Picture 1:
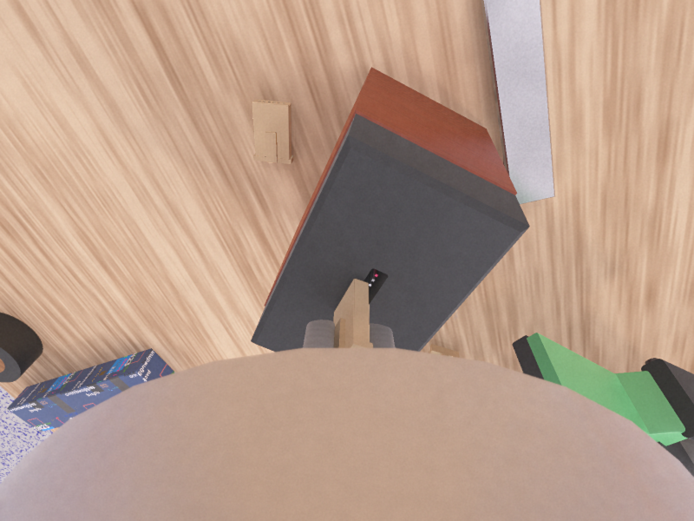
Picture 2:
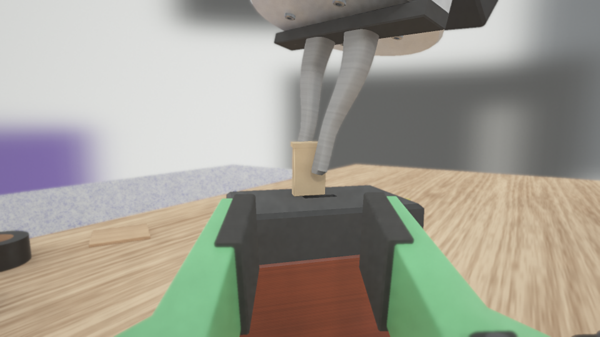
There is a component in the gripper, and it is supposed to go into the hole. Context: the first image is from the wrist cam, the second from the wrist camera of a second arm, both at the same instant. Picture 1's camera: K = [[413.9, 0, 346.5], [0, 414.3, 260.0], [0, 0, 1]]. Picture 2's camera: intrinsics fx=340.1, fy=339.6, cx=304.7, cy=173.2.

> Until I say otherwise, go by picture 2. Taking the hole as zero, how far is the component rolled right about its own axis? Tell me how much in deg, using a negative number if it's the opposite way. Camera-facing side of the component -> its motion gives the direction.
1

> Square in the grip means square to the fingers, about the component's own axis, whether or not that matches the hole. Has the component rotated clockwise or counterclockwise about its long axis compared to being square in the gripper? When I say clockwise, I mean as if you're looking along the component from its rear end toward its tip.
Clockwise

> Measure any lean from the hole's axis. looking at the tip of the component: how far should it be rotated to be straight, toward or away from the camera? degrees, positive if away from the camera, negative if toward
-6°

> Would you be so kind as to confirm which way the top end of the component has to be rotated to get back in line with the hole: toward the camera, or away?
Away

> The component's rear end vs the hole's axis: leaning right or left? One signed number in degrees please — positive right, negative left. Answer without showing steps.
2

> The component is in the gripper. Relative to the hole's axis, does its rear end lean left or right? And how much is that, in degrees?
2° right

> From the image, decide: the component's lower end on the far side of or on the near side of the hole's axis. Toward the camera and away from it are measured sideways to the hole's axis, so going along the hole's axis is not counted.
Far side
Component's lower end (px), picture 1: (350, 298)
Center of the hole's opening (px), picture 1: (368, 290)
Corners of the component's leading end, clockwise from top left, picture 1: (354, 277), (369, 282), (347, 316), (333, 312)
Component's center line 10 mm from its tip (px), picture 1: (350, 323)
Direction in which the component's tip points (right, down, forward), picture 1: [0.03, -0.62, 0.79]
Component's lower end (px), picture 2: (308, 194)
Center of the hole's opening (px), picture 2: (319, 196)
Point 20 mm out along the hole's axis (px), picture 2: (320, 152)
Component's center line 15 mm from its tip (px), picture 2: (309, 162)
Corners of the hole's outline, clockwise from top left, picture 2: (301, 196), (334, 194), (337, 196), (304, 198)
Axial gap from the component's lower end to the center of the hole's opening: 0.6 mm
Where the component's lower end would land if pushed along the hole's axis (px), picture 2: (308, 195)
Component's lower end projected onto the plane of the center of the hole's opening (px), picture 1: (350, 296)

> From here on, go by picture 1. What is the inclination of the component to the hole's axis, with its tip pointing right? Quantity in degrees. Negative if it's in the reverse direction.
-6

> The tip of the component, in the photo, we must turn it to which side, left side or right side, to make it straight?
right
